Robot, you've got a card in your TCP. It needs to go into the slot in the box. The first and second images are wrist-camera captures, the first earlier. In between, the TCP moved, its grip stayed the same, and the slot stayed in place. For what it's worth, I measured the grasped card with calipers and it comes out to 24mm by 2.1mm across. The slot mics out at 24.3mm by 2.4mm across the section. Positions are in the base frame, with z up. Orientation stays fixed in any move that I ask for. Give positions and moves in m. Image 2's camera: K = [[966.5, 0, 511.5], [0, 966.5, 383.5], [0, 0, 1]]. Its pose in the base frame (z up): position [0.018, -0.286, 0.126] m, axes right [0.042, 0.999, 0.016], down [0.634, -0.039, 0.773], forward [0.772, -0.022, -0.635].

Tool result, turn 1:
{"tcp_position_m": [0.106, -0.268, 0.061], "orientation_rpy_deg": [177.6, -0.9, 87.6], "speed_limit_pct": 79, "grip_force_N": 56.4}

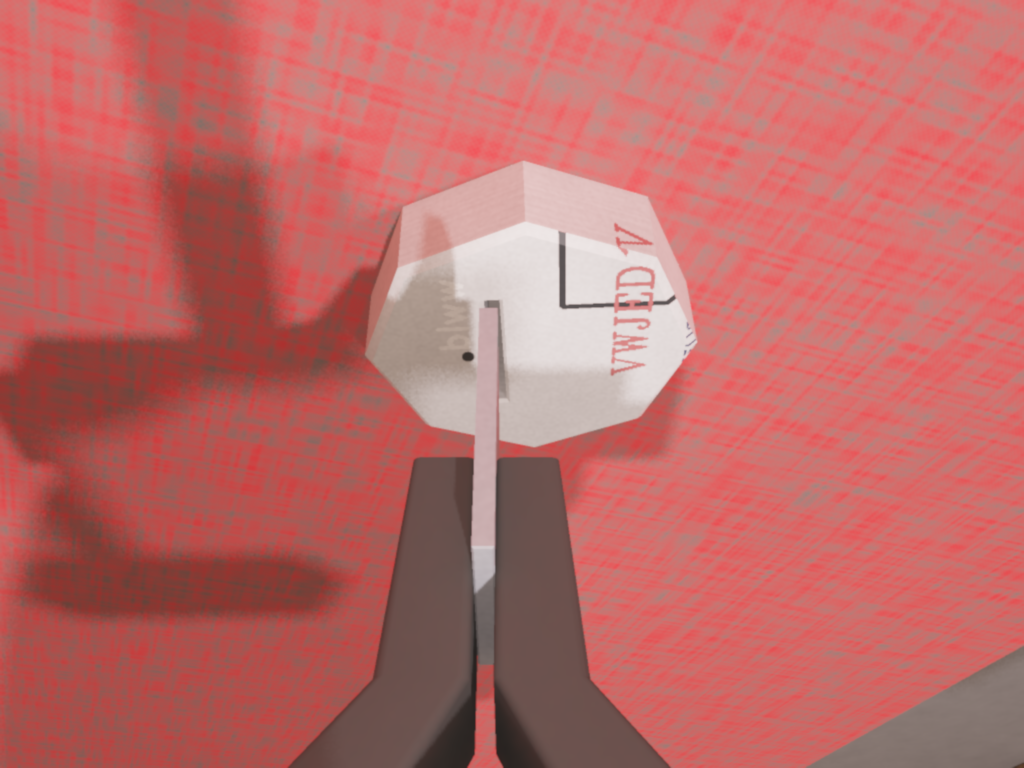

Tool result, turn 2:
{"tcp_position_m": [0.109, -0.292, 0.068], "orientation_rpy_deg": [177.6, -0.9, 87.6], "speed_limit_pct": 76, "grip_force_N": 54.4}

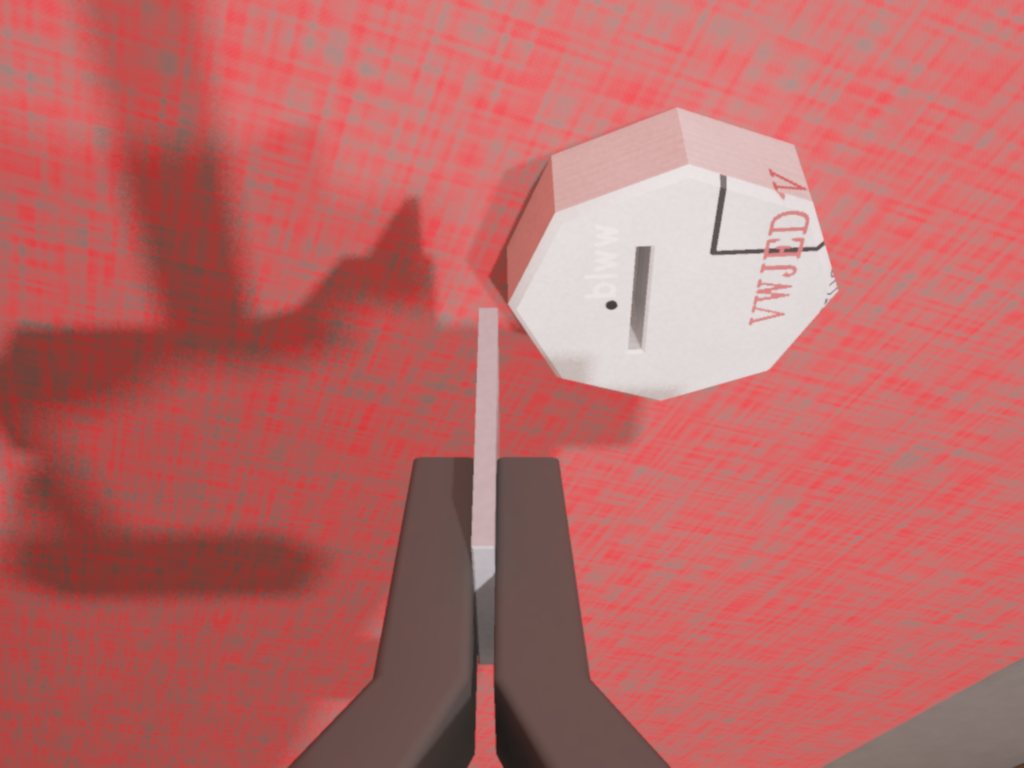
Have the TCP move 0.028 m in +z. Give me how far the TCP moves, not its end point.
[0.000, 0.000, 0.028]
